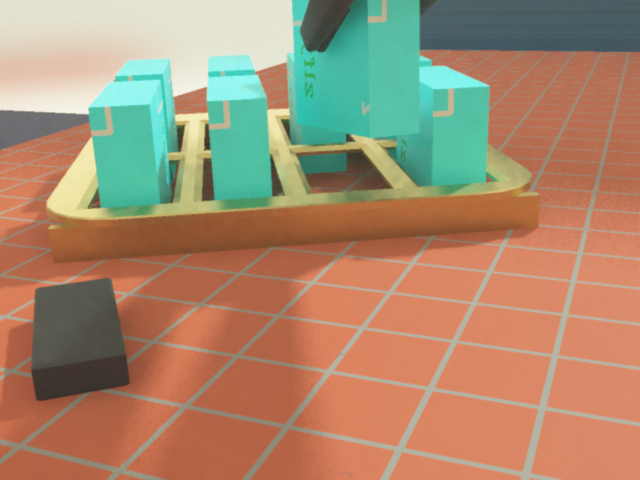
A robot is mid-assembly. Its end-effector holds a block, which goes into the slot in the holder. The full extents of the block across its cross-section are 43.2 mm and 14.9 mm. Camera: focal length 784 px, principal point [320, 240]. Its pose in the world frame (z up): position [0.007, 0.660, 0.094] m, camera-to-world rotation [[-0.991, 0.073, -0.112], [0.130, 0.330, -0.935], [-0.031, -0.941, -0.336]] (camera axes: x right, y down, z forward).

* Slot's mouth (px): [340, 165]
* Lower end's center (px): [353, 127]
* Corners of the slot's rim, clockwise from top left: [294, 149], [361, 145], [395, 186], [313, 191]
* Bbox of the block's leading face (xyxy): [296, 119, 419, 138]
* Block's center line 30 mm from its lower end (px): [351, 16]
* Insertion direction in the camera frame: [0.03, 0.94, 0.34]
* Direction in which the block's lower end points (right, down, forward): [0.03, 0.96, 0.26]
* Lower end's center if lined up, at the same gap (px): [339, 125]
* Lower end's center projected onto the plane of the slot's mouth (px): [354, 168]

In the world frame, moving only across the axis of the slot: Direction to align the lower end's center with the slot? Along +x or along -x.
+x

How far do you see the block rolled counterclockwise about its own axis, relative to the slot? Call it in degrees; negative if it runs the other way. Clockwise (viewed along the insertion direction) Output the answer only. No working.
20

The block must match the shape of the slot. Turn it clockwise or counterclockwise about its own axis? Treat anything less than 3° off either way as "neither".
Clockwise

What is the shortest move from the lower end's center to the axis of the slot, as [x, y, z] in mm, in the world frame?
[3.4, -4.2, 0.0]

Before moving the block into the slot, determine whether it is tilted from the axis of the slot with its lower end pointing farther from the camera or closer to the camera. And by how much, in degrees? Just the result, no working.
Closer, 5°

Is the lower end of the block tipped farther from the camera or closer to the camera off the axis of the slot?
Closer

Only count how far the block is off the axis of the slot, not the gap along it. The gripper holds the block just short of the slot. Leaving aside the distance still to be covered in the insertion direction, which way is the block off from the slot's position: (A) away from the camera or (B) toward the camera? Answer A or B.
B

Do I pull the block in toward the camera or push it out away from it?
Push it out away from the camera, 3.6 mm.

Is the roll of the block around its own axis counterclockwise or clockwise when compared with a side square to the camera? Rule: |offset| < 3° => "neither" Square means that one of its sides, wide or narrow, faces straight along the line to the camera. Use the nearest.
Counterclockwise

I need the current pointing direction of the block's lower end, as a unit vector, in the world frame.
[0.01, 0.08, -1.00]
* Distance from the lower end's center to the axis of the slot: 5.4 mm
